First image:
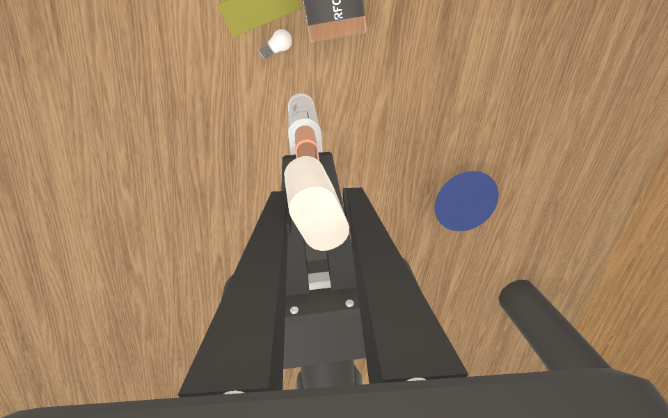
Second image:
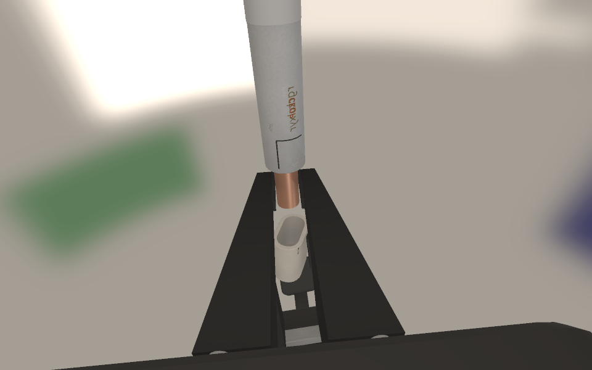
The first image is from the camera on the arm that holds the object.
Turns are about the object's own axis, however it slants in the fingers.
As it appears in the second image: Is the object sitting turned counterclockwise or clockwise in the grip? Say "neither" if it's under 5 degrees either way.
clockwise

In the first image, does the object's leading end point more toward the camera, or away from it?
away
